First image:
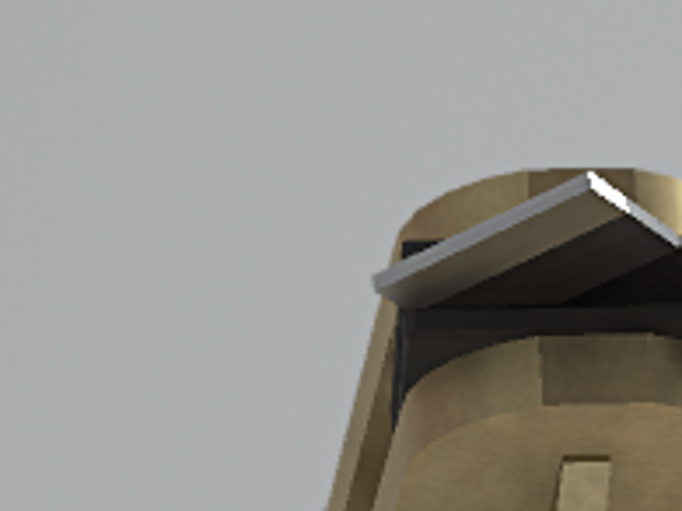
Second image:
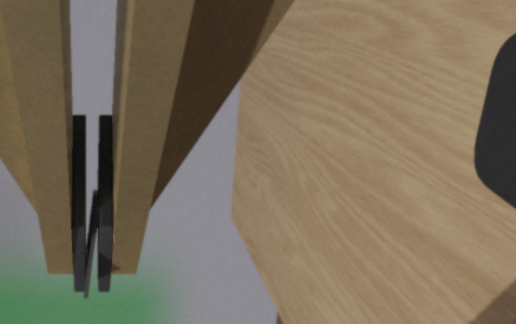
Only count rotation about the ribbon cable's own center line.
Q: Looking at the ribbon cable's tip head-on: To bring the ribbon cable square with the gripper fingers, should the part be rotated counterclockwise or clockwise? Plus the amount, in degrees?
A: clockwise, 7.3 degrees

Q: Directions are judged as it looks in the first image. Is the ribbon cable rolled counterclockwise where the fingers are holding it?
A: yes

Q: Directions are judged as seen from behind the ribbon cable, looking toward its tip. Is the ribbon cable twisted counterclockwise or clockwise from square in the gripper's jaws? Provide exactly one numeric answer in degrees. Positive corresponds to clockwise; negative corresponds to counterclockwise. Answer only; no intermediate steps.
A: 7.3

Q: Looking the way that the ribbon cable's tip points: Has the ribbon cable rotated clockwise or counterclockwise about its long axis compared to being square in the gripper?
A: clockwise
